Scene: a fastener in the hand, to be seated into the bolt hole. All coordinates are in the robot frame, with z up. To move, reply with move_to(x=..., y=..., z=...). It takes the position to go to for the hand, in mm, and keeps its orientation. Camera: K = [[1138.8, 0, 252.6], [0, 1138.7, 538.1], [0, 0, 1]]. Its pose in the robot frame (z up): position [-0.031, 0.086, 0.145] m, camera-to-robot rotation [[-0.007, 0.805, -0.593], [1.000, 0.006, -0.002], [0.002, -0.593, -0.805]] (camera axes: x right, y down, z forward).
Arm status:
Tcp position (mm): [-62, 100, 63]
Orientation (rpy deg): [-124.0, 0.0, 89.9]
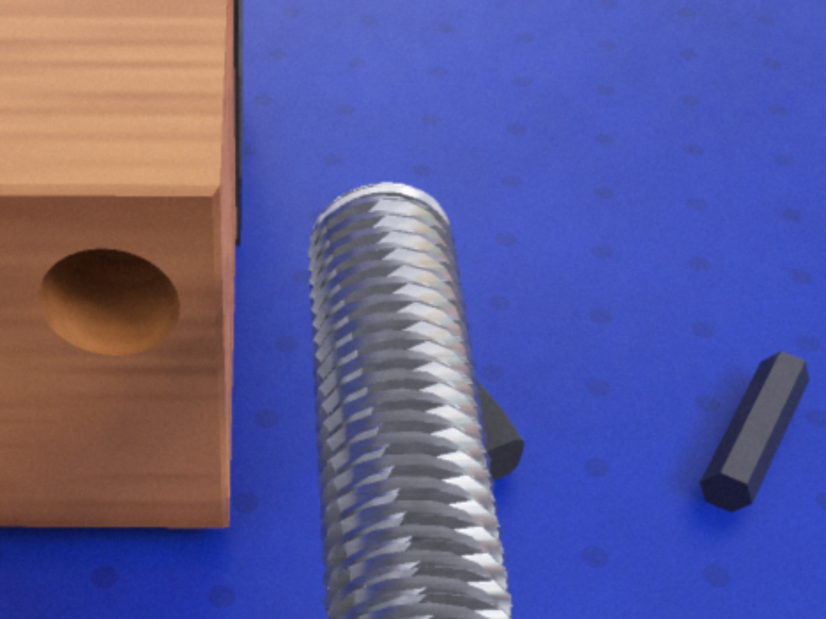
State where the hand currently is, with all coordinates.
[-62, 100, 63]
